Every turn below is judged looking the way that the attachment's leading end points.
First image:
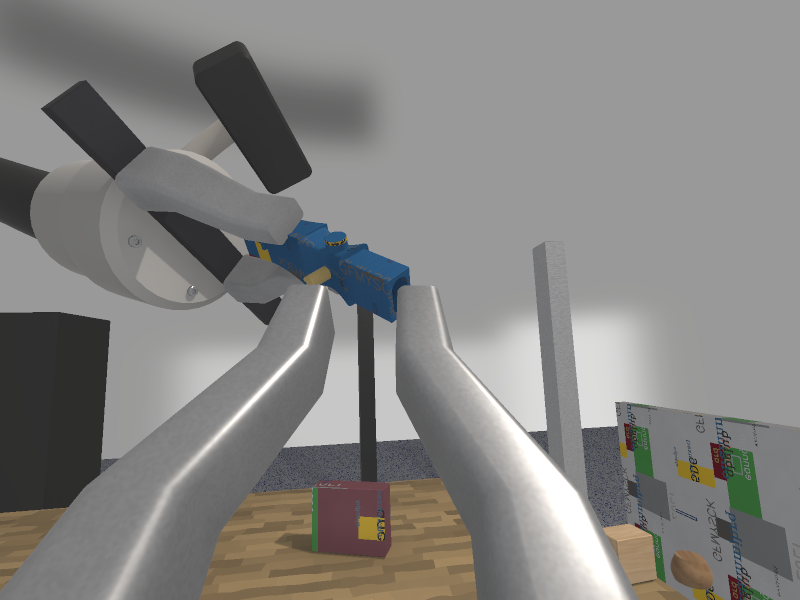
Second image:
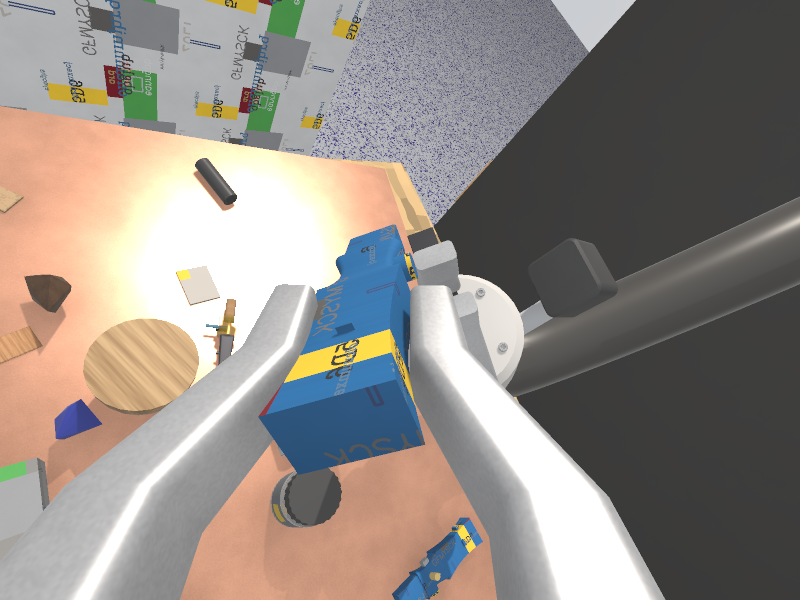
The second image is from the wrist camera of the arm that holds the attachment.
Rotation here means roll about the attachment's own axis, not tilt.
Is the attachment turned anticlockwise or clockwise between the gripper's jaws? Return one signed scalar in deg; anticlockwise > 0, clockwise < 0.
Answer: +20
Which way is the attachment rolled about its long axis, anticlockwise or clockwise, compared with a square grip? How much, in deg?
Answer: Anticlockwise, 20°
